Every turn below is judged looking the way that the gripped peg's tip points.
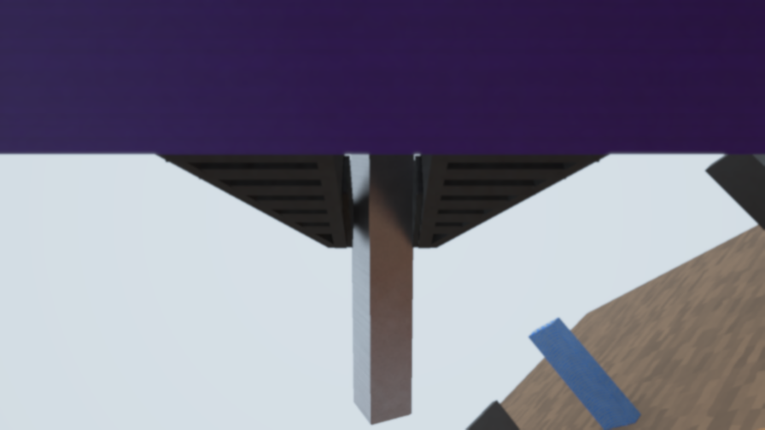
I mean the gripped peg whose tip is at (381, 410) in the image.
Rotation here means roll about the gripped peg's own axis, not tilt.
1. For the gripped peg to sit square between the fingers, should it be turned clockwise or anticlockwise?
clockwise
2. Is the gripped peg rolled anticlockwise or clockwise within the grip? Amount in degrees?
anticlockwise, 25 degrees
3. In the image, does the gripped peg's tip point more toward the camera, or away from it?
away
